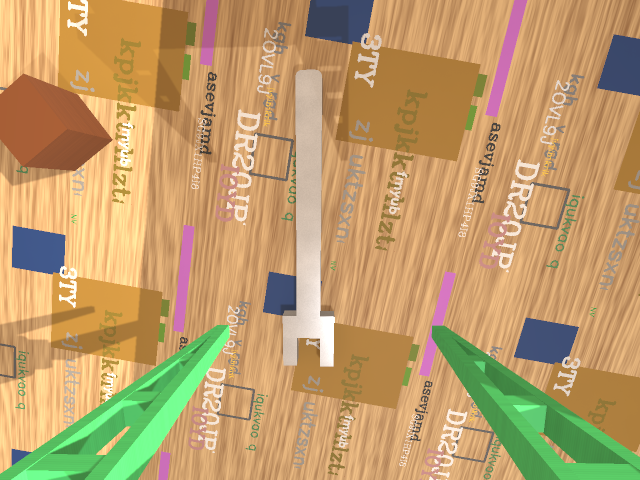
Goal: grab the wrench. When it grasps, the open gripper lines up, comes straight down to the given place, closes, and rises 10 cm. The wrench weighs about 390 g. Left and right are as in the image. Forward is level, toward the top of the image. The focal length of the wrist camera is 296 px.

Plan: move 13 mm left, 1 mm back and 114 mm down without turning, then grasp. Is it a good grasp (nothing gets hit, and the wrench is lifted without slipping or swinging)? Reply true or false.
true

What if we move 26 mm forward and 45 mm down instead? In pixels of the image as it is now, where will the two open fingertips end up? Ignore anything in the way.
(255, 244) and (404, 243)

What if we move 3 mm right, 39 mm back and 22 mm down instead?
(254, 385) and (416, 387)

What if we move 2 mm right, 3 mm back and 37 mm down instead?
(257, 301) and (410, 301)

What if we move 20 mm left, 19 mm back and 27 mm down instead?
(208, 340) and (367, 341)

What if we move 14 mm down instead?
(239, 316) and (420, 316)

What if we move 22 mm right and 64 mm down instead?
(302, 281) and (432, 281)

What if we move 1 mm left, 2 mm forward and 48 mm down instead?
(257, 285) and (399, 285)

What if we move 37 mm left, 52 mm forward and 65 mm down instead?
(199, 192) and (332, 190)
